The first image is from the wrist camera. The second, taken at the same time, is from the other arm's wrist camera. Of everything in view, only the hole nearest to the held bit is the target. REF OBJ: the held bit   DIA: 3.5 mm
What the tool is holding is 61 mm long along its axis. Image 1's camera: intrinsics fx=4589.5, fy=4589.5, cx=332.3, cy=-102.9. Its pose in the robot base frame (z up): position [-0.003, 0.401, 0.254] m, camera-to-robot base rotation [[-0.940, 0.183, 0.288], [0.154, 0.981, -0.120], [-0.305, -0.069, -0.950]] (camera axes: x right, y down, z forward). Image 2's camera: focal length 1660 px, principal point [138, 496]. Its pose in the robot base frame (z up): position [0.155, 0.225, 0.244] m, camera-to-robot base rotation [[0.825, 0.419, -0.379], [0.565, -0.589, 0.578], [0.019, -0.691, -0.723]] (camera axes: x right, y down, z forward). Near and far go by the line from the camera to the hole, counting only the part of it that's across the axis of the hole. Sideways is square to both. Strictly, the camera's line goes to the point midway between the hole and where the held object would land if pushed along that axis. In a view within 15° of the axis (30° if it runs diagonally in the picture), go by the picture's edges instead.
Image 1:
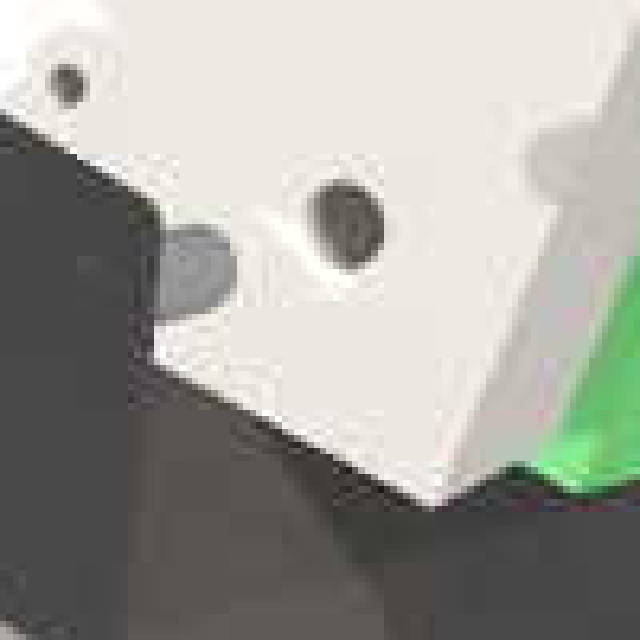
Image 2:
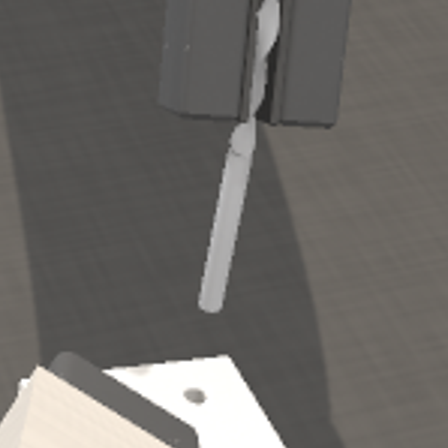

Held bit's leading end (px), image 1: [200, 267]
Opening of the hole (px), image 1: [342, 226]
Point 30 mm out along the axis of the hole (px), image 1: [49, 336]
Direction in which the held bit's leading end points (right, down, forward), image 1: [0.35, -0.03, 0.93]
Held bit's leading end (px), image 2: [209, 306]
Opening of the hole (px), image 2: [195, 395]
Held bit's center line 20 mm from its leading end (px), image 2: [231, 196]
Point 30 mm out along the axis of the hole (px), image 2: [233, 240]
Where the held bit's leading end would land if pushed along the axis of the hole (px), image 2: [188, 394]
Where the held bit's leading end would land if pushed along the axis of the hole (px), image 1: [359, 208]
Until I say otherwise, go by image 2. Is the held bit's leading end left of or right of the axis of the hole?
Left
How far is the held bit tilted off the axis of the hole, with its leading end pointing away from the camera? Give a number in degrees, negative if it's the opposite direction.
1
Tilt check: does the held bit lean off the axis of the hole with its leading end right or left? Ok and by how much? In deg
2° right
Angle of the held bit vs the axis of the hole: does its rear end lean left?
Yes
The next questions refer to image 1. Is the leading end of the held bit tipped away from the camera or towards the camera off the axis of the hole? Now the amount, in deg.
Hard to tell from this view: somewhere between 8° towards and 20° away. A closer look or another angle would help.
